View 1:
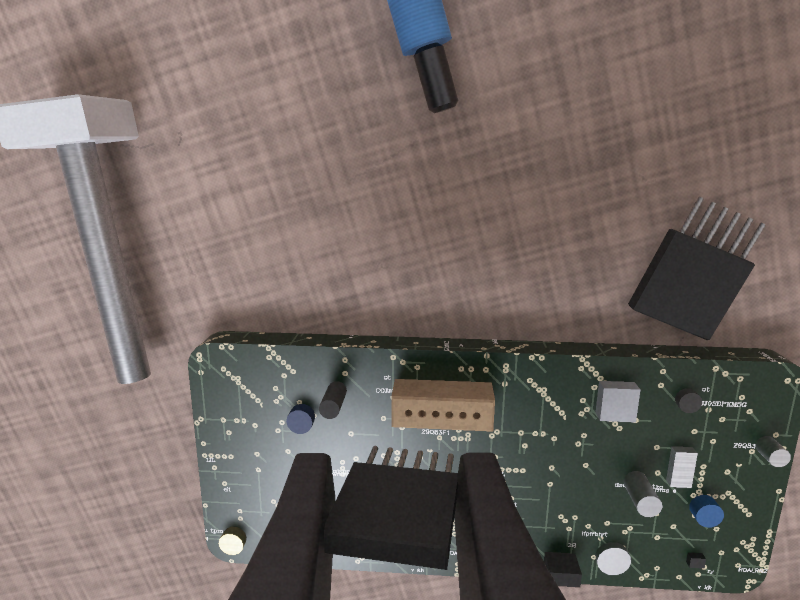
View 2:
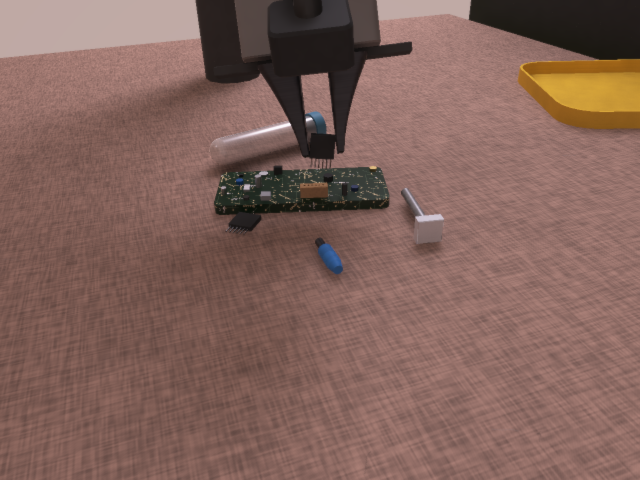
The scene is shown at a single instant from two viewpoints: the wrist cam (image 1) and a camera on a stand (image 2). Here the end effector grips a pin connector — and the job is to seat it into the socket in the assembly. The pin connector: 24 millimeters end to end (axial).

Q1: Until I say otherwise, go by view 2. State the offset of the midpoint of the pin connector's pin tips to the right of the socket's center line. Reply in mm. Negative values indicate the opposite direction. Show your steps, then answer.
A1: Tip at x=320, y=167, socket at x=313, y=185
Gap along the axis ≈ 12.5 mm
Pushed straight in, it lands at x=321, y=184
Its miss has a component of 7.1 px to the right
Scale that way ≈ 1.45 px/mm
Offset = 7.1 / 1.45 = 4.9 mm
Answer: 4.9
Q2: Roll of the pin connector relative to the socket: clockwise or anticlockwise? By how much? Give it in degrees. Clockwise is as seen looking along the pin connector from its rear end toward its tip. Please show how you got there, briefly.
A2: Across its tip, its midline runs from x=310, y=167 to x=330, y=168
Matched to the socket, that would run from x=310, y=167 to x=330, y=168
So it's rolled about 0°
Answer: 0 deg
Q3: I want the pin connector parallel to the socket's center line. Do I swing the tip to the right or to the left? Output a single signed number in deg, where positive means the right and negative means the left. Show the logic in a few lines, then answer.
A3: Tip at x=320, y=167
20 mm back along its center line: x=323, y=140
If it were straight, that would be at x=319, y=140
The difference has a component of 3.2 px to the right
At about 1.52 px/mm, that's 3.2 / 1.52 = 2.1 mm
Its rear end leans asin(2.1 / 20) = 6° that way, so its tip points to the left
Answer: 6
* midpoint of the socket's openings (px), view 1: x=442, y=414
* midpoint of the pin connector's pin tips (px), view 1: x=412, y=452
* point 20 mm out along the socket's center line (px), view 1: x=442, y=476
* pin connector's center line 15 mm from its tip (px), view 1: x=396, y=507
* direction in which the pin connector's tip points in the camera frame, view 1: [0.18, -0.27, 0.95]
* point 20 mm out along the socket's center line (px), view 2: x=313, y=158
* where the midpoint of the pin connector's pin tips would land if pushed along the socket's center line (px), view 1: x=416, y=416
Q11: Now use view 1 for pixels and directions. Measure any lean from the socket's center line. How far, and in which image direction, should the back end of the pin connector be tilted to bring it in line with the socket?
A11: 6° to the right
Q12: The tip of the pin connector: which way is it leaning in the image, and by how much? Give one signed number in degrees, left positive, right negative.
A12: -6°
